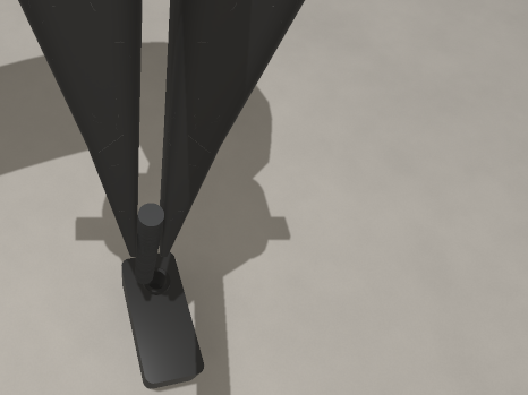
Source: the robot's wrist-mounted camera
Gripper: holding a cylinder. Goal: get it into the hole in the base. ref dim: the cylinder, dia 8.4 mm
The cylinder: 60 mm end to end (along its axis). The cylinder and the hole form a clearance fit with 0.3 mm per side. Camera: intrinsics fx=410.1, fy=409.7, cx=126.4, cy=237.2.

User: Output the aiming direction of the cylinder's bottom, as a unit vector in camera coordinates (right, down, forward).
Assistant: [0.00, 0.41, 0.91]
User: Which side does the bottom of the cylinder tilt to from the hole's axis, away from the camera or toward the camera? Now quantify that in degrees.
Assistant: away, 1°
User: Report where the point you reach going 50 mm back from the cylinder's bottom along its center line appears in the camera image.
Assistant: x=149, y=228
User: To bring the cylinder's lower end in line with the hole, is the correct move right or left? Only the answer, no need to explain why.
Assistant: right
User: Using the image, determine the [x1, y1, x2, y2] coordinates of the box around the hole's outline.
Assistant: [147, 270, 166, 289]
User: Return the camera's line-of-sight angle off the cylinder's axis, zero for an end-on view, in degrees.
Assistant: 19°
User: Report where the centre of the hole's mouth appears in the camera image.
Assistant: x=156, y=279
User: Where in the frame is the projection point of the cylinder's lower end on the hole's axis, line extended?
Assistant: x=157, y=276
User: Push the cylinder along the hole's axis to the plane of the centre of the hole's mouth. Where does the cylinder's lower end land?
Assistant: x=143, y=279
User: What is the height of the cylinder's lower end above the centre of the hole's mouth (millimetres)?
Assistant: 4.9 mm
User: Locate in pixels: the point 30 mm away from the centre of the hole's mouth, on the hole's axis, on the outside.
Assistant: x=161, y=254
